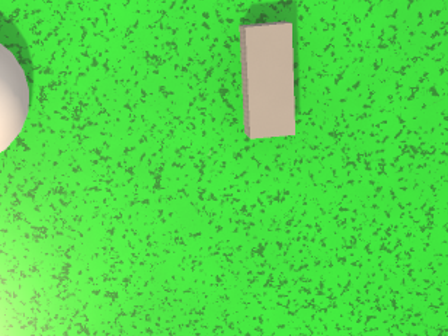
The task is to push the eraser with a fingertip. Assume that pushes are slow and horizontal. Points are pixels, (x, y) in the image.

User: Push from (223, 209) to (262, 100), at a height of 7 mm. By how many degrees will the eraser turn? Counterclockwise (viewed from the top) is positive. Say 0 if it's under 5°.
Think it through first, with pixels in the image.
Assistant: In the image, it goes mostly up.
The center of mass is at (267, 80).
The push's line passes through the center of mass.
Pushing up, through the center of mass, slides it with almost no turn.
Answer: 0
